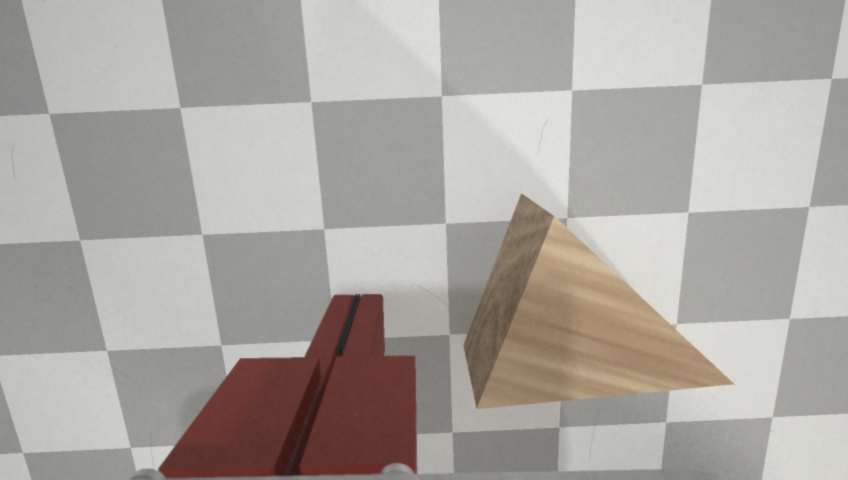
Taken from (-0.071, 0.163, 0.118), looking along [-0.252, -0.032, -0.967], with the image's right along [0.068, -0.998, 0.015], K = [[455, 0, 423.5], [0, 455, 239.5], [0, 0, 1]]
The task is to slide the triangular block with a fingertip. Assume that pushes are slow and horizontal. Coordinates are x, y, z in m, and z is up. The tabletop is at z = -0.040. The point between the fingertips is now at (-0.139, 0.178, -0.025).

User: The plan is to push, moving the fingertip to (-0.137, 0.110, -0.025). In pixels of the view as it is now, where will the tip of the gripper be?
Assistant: (557, 329)

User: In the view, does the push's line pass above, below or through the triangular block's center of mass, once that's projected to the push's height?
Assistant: Below it

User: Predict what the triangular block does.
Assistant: It slides, and turns counterclockwise by about 25° (seen from above).

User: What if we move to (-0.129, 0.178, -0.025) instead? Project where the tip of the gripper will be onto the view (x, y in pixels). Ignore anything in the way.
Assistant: (360, 297)
